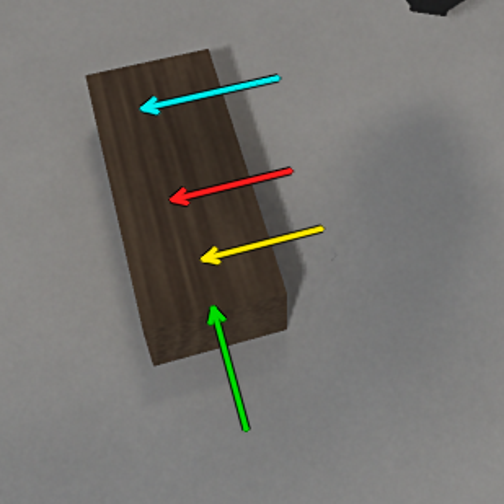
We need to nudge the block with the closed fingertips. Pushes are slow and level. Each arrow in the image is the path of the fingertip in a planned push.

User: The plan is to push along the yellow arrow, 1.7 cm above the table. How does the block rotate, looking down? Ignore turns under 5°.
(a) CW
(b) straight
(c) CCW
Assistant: a
